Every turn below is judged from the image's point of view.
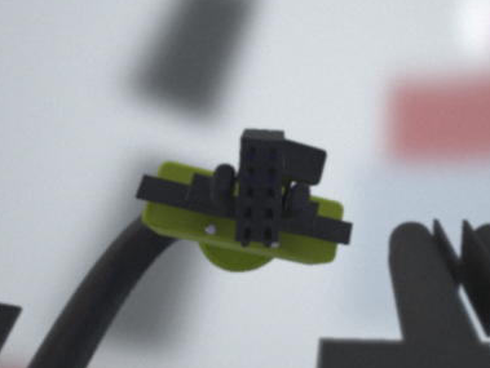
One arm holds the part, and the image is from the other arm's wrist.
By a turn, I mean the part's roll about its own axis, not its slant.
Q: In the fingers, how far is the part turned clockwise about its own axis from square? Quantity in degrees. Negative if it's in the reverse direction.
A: -11.9
